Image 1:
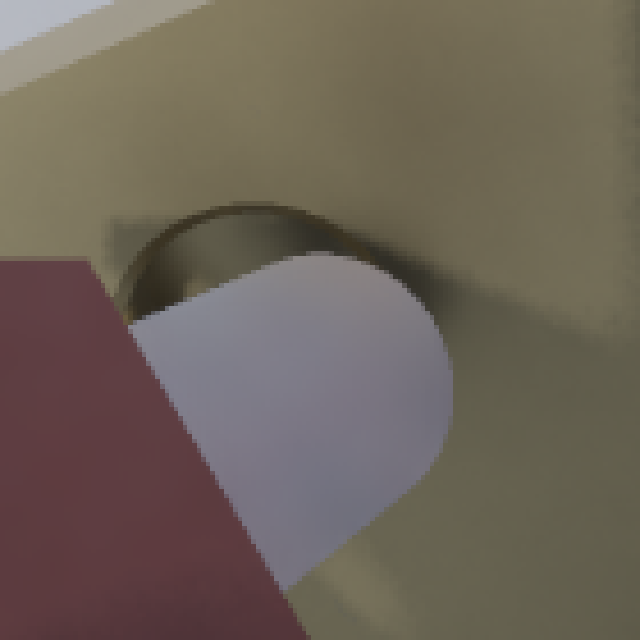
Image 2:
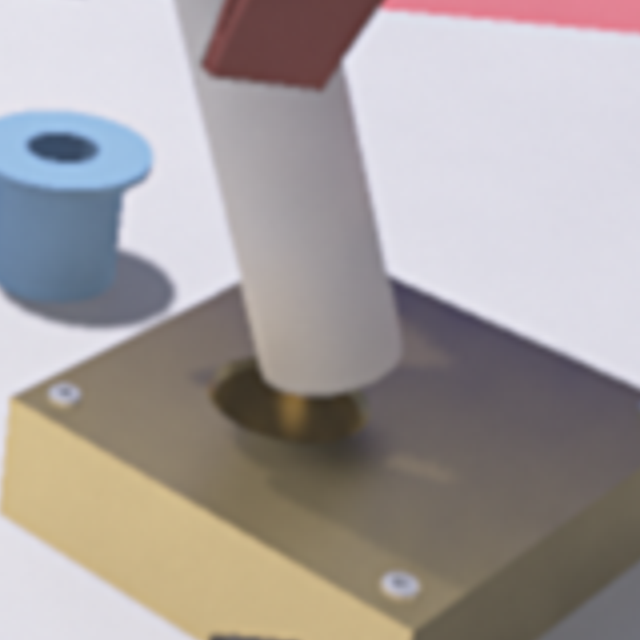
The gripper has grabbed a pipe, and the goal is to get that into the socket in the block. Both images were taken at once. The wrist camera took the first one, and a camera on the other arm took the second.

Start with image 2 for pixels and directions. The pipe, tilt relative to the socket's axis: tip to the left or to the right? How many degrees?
Right, 19 degrees
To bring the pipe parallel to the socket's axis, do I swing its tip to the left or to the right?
Left
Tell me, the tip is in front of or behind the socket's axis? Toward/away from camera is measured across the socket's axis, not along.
Behind
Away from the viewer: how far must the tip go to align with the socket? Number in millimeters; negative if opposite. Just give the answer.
-2.7
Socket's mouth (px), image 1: x=255, y=347
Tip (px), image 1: x=324, y=386
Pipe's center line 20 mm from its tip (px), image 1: x=223, y=447
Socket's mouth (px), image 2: x=288, y=397
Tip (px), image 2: x=331, y=356
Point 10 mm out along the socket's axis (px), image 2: x=299, y=338
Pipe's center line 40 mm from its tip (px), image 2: x=274, y=104
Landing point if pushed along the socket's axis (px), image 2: x=324, y=394
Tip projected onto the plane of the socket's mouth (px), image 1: x=328, y=355
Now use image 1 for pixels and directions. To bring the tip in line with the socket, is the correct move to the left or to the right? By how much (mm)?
Left, 5.5 mm
